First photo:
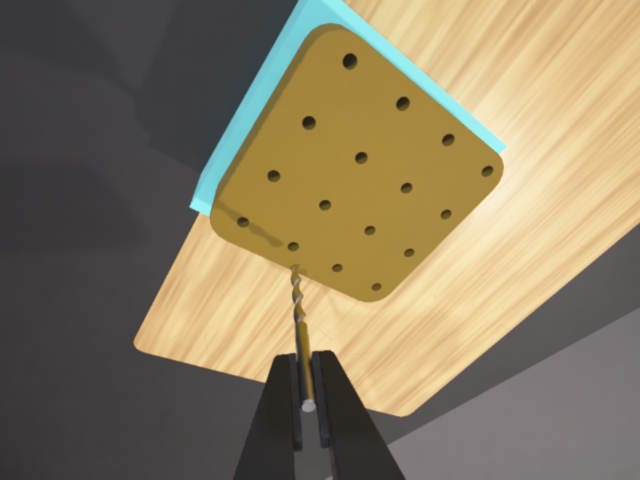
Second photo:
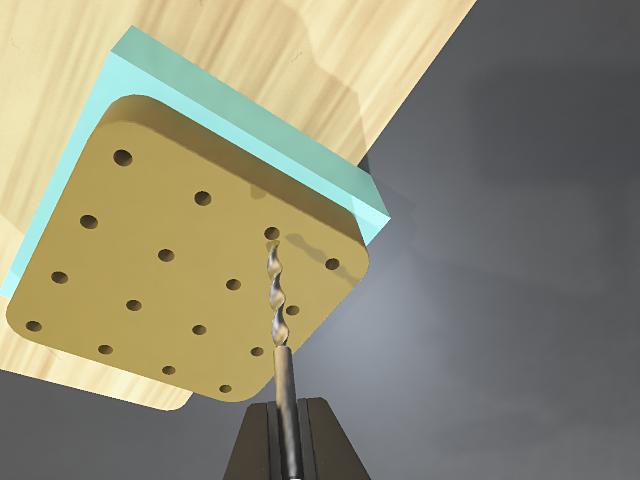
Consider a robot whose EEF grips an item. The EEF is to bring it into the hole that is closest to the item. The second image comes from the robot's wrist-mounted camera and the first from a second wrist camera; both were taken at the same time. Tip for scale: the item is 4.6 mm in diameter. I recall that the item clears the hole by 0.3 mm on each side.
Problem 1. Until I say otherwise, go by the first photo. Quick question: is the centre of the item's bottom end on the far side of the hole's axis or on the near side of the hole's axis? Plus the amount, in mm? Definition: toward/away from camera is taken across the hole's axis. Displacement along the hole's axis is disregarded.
3 mm to the far side
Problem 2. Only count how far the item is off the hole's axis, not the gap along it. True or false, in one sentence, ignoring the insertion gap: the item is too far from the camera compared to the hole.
True, it is too far from the camera.
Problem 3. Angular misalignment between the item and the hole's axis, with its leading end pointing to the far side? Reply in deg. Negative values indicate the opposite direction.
7.9
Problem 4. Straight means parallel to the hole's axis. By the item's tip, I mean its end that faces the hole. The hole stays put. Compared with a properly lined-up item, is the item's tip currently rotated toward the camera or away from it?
The tip is rotated 7.9° away from the camera.
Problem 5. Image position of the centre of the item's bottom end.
(295, 266)
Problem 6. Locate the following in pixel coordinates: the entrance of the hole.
(293, 246)
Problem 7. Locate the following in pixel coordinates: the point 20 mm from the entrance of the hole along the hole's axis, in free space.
(295, 275)
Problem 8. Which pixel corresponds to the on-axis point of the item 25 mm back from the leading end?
(298, 301)
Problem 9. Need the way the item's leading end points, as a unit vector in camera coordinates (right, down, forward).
[-0.14, -0.45, 0.88]
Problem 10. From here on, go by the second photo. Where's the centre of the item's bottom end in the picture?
(272, 242)
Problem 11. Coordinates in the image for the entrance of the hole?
(272, 233)
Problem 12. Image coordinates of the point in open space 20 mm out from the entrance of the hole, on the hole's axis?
(275, 271)
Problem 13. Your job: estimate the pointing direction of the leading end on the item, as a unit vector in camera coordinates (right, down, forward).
[-0.13, -0.69, 0.71]
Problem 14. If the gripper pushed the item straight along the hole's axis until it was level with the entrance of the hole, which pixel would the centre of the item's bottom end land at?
(271, 225)
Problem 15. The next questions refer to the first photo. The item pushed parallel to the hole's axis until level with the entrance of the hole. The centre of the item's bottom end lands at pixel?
(293, 252)
